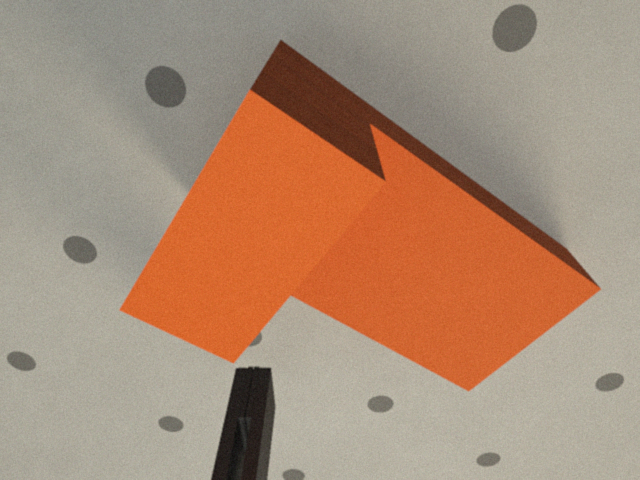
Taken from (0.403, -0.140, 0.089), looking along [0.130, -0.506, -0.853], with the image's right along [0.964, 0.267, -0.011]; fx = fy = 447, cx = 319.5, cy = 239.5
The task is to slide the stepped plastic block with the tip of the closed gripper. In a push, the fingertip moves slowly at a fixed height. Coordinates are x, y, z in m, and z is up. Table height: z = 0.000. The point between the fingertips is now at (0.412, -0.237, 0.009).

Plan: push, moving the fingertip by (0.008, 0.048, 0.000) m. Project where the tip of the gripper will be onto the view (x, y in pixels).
(338, 246)

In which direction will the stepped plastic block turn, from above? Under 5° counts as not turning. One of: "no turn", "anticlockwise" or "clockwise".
no turn
